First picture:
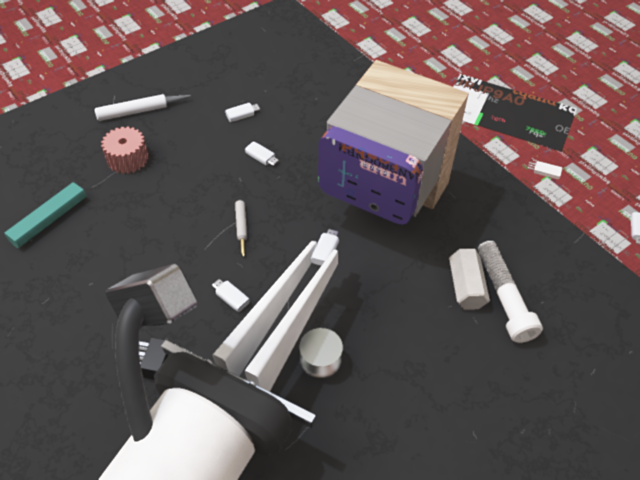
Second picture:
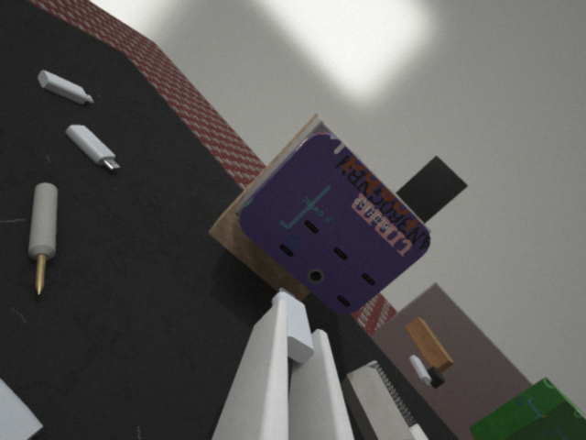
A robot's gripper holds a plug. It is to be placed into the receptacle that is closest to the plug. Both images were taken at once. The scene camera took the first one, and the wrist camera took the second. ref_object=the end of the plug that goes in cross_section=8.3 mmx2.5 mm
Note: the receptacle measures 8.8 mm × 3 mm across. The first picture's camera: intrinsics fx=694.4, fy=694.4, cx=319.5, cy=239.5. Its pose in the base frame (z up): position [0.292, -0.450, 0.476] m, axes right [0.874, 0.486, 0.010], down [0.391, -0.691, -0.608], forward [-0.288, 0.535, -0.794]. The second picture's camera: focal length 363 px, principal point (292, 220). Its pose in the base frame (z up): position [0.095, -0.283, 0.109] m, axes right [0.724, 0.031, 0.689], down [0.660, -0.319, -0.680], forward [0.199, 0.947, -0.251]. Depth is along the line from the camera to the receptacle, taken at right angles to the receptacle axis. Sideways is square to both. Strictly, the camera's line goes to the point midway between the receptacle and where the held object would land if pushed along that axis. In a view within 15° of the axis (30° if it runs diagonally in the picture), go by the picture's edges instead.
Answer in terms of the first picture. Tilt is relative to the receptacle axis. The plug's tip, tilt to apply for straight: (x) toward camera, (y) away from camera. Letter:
x
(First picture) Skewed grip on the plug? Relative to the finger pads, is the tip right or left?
Left
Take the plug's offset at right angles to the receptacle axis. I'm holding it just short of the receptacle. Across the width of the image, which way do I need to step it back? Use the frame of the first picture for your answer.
To the left.
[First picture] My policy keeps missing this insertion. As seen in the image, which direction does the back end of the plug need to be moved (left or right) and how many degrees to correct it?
Left, 8 degrees
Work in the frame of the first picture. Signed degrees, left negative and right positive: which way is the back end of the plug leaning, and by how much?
+8°
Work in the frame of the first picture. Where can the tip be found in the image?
(333, 231)
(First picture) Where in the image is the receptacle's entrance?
(351, 197)
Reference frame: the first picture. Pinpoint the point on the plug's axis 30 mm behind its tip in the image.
(320, 259)
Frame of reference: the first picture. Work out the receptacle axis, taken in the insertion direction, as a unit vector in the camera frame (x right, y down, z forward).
[0.49, -0.69, 0.53]
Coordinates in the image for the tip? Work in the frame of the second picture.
(286, 293)
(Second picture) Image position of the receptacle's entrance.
(286, 250)
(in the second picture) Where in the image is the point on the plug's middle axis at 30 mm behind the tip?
(294, 344)
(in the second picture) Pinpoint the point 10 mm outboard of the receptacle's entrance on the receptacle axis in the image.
(285, 259)
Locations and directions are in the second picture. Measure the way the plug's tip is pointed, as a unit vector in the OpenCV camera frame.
[-0.11, -0.39, 0.91]
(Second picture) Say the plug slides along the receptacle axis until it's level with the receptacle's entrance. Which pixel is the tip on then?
(290, 256)
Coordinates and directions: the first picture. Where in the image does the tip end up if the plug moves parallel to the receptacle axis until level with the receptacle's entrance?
(355, 200)
